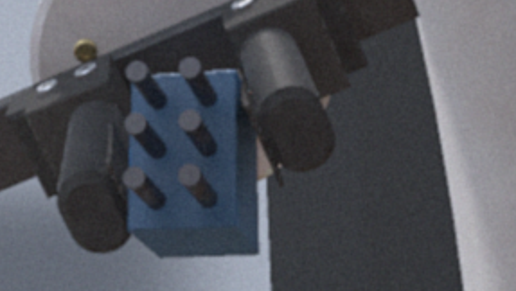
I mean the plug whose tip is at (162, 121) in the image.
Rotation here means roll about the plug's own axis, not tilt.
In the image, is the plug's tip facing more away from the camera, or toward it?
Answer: toward
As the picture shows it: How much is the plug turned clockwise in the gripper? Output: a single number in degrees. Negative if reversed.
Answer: 19.7
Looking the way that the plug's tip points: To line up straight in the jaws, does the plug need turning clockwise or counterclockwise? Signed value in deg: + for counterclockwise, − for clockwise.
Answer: -19.7
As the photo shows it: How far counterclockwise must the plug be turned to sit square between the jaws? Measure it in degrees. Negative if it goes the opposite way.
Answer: 19.7
